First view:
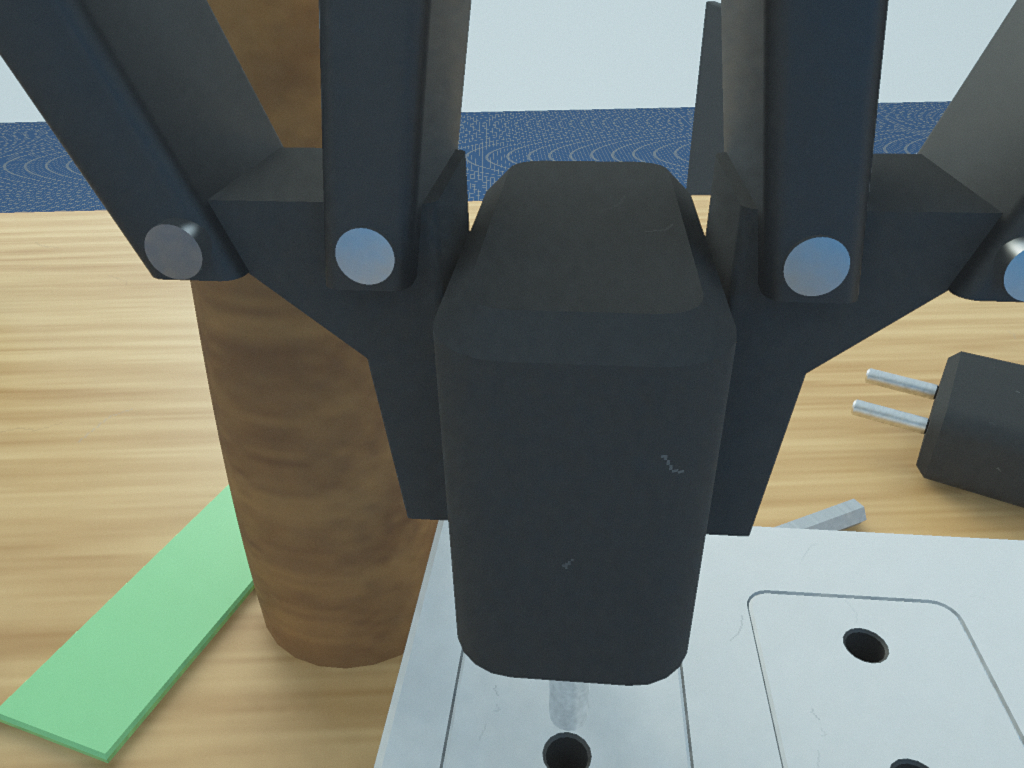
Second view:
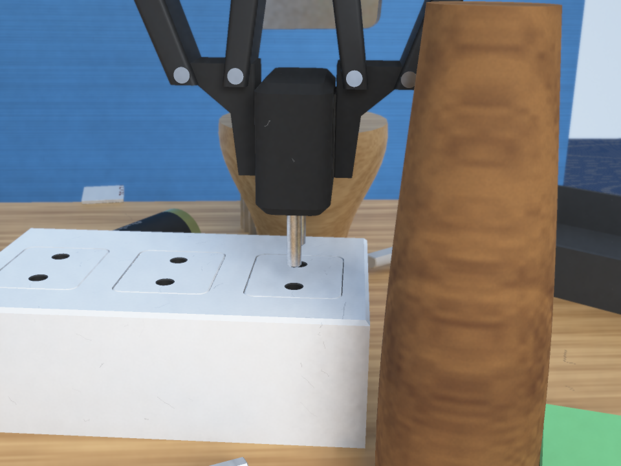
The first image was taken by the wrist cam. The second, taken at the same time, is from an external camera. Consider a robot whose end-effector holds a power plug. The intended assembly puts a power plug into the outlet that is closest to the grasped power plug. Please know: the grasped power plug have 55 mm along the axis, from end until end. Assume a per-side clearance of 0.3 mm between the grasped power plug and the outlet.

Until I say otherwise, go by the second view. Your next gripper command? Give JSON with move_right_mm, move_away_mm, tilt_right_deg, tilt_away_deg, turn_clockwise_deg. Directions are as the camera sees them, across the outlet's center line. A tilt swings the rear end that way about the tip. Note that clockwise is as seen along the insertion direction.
{"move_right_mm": 0.0, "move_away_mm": 0.3, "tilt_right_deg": 0, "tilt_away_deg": 0, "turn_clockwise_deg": 0}

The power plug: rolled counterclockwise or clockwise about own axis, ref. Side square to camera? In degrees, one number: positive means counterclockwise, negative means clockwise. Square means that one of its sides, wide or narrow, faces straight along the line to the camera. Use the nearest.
-4
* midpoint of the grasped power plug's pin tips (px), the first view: (570, 647)
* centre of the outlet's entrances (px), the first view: (569, 685)
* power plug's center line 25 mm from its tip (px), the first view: (576, 491)
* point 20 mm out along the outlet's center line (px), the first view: (573, 574)
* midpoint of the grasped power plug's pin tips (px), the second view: (296, 254)
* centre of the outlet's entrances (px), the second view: (296, 274)
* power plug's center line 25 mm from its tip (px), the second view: (297, 176)
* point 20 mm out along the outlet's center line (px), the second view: (296, 214)
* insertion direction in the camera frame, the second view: [-0.01, 0.95, 0.32]
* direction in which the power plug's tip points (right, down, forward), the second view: [-0.01, 0.95, 0.32]
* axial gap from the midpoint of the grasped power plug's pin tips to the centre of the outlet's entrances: 6.9 mm
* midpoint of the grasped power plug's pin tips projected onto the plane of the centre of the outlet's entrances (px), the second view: (296, 275)
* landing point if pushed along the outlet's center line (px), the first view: (569, 682)
